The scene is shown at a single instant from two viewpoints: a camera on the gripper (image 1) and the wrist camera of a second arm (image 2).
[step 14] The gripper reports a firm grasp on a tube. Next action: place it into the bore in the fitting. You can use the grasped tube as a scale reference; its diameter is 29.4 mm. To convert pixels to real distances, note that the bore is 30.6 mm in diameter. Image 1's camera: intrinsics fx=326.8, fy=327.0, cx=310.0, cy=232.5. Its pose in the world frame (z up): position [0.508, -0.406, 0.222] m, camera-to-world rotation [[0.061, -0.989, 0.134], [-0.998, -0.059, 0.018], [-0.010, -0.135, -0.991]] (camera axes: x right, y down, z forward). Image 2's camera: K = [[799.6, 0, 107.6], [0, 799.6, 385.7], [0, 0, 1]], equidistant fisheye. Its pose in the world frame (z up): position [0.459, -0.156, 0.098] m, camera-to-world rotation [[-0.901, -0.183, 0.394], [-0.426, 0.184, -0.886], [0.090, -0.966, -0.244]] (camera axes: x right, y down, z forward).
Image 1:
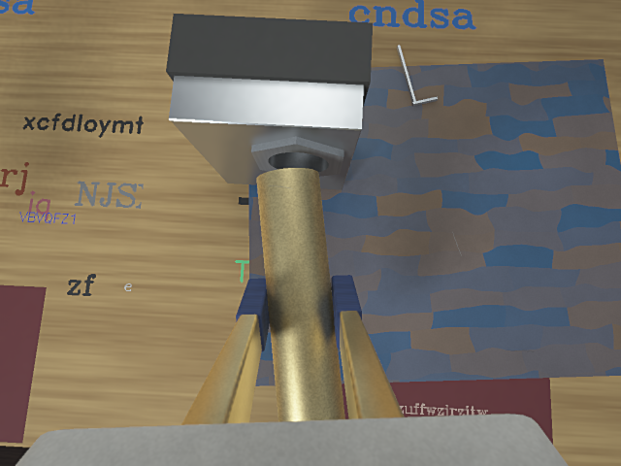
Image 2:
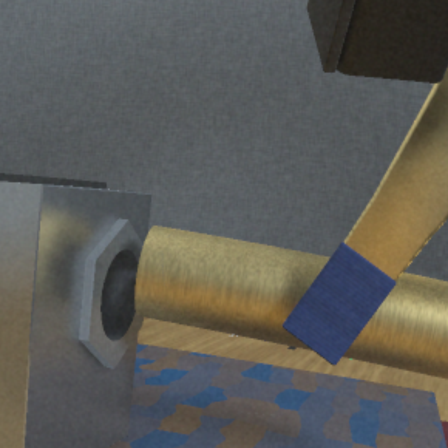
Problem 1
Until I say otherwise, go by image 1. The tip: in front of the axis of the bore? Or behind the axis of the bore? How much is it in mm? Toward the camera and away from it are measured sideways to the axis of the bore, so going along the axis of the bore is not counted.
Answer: in front, 9.2 mm

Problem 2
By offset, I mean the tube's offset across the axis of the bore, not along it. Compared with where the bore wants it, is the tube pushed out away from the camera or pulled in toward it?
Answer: Pulled in

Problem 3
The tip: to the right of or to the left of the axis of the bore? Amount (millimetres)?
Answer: left, 4.7 mm

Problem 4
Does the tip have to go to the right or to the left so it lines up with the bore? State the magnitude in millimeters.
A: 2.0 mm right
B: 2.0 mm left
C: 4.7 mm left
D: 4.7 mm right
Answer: D

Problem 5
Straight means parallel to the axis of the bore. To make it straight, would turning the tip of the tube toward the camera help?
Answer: No

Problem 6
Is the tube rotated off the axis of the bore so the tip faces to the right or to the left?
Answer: left

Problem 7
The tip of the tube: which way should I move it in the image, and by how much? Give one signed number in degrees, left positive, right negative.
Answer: -10°

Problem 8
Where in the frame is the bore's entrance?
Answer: (298,163)

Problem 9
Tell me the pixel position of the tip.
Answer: (287,177)

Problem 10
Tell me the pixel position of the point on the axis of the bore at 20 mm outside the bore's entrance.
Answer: (295,202)

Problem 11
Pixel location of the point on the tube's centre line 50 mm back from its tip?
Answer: (298,283)

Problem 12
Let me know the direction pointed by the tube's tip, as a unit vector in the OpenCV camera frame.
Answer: [-0.10, -0.99, 0.08]

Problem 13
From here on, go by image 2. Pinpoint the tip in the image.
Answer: (147,270)

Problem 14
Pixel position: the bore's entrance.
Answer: (121,295)

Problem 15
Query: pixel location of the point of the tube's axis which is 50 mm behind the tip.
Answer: (303,300)

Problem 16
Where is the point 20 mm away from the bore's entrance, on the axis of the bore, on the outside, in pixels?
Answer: (177,304)

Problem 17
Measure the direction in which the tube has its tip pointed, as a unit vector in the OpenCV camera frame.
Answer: [-0.95, -0.20, 0.23]

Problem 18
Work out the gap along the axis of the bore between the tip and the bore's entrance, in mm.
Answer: 10.1 mm

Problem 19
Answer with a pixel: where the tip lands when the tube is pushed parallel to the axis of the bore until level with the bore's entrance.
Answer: (119,267)

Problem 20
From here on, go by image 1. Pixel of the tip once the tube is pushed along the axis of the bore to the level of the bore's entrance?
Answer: (289,156)

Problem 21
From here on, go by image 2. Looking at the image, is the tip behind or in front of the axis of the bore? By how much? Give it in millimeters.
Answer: in front, 5.1 mm

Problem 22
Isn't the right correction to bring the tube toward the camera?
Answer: No
